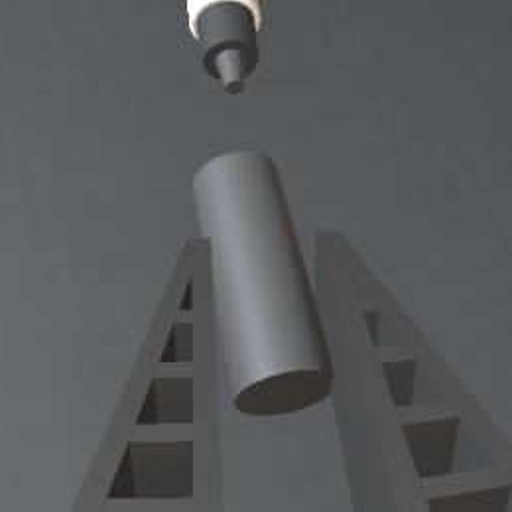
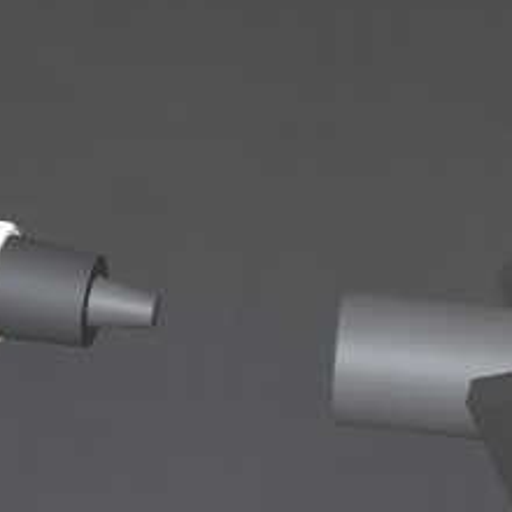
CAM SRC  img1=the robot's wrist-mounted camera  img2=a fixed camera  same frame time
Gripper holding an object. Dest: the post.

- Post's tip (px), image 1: (234, 87)
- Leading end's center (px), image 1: (235, 179)
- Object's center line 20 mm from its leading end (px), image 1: (255, 265)
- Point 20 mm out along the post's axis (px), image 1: (245, 160)
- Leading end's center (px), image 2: (338, 357)
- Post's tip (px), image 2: (155, 312)
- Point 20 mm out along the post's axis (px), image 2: (307, 338)
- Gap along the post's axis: 24 mm
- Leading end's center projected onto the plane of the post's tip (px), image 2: (150, 323)
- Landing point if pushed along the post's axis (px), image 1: (223, 88)

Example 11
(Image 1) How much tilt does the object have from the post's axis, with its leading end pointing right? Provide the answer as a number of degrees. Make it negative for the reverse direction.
-5

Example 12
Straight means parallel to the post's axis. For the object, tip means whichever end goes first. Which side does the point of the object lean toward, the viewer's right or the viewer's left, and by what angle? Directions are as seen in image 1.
The viewer's left, 5°

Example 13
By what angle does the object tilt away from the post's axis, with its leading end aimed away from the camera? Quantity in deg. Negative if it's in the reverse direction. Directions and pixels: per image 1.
1
